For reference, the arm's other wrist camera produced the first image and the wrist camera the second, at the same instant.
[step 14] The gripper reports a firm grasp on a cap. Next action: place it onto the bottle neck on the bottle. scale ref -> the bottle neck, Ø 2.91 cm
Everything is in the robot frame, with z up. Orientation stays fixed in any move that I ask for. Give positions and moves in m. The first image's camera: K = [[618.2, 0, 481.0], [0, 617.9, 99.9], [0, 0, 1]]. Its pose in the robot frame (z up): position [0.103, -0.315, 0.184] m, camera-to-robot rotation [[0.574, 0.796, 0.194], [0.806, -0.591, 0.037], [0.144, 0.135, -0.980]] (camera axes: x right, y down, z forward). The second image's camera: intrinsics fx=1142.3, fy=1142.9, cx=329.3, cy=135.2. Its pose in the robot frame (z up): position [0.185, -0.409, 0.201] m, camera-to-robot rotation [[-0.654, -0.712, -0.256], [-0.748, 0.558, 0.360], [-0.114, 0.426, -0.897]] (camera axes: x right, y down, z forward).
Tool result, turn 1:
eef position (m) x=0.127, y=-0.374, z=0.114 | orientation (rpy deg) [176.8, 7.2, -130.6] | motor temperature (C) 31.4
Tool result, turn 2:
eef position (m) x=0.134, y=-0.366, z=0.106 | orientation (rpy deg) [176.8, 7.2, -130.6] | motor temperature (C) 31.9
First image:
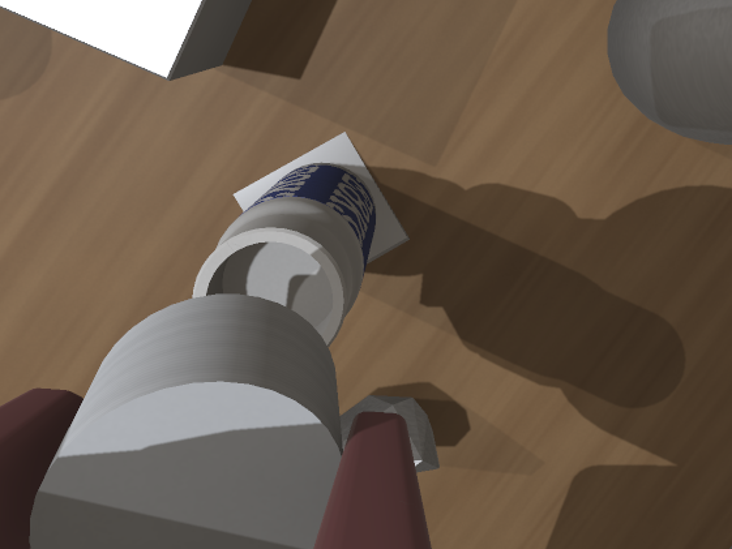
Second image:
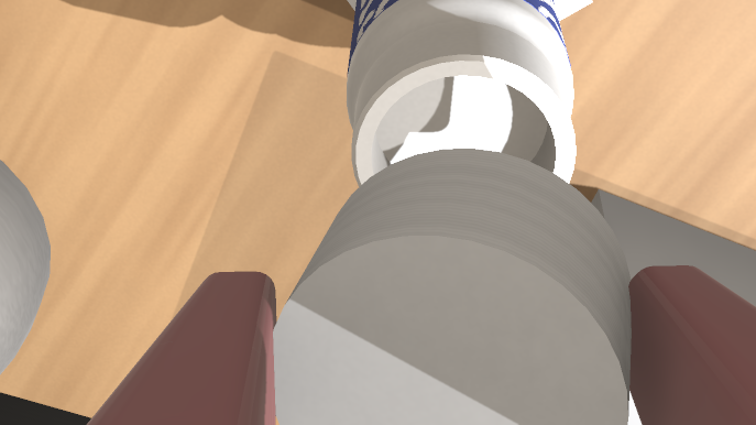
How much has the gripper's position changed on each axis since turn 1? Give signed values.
x=0.007, y=0.008, z=-0.008

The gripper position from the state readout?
x=0.134, y=-0.366, z=0.106

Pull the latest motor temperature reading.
31.9 C

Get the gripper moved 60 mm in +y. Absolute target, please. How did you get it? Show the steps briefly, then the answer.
Now at x=0.134, y=-0.366, z=0.106
Move by x=0.000, y=0.060, z=0.000
x: 0.134 + 0.000 = 0.134
y: -0.366 + 0.060 = -0.306
z: 0.106 + 0.000 = 0.106
Answer: x=0.134, y=-0.306, z=0.106
